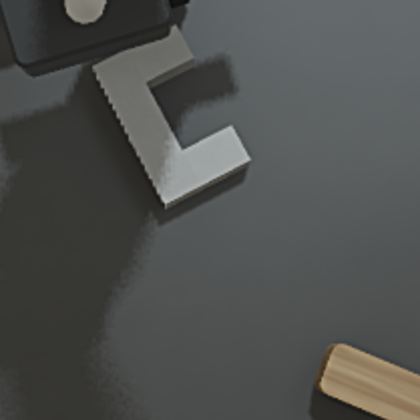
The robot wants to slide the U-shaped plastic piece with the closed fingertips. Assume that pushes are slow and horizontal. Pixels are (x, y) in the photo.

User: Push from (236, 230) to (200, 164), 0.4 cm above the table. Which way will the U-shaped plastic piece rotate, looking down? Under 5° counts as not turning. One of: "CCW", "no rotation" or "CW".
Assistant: no rotation
